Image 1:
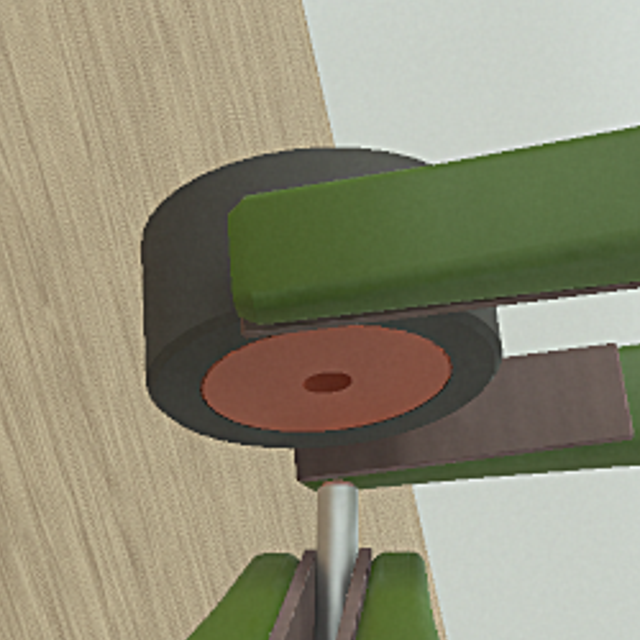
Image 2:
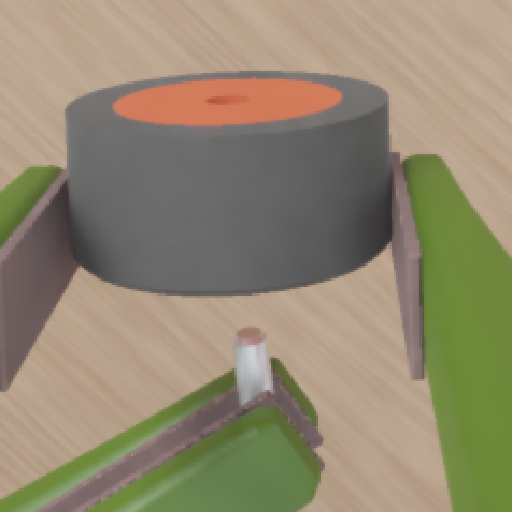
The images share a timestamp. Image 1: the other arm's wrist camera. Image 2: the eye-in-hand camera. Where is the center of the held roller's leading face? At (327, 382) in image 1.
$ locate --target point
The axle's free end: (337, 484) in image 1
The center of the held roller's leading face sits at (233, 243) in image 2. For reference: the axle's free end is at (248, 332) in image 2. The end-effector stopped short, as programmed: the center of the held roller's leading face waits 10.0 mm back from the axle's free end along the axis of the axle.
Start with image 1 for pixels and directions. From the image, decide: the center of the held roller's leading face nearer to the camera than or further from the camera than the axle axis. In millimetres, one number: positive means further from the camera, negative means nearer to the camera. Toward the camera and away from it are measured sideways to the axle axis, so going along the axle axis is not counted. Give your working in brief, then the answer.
Image 1: leading end at (327, 382), axle at (337, 484)
Image 2: leading end at (233, 243), axle at (248, 332)
Let g be the gap along the axis, d the offset away from image 1's camera, and s the offset to the right in image 1
s ≈ -1.2 mm
In image 1 it looks 9.7 mm out along the axis: 0.96 g - 0.27 d = 9.7
In image 2 it looks -0.4 mm across the axis (right is positive): 1.0 d = -0.4
Solving: g = 10.0 mm, d = -0.4 mm
Final answer: -0.4
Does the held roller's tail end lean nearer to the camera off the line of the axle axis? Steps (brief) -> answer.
Leading end at (327, 382)
10 mm back along its center line: (319, 291)
If it were straight, that would be at (329, 287)
The difference has a component of 3.4 px further from the camera
At about 3.95 px/mm, that's 3.4 / 3.95 = 0.9 mm
Its tail end leans asin(0.9 / 10) = 5° that way, so its leading end points nearer to the camera
Final answer: no
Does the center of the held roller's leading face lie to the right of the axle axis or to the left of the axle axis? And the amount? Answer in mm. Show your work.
Leading end at (327, 382), axle at (337, 484)
Gap along the axis ≈ 10.0 mm
Pushed straight on, it lands at (325, 483)
Its miss has a component of 12.4 px to the left
Scale that way ≈ 10.67 px/mm
Offset = 12.4 / 10.67 = 1.2 mm
Final answer: 1.2 mm left
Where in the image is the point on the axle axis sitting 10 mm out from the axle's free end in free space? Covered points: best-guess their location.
(339, 384)
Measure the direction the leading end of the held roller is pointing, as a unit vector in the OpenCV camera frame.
[0.12, 0.88, -0.45]
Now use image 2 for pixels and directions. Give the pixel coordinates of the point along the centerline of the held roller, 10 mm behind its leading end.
(230, 152)
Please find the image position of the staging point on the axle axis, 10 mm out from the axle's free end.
(237, 247)
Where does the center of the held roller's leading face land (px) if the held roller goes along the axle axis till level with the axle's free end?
(244, 328)
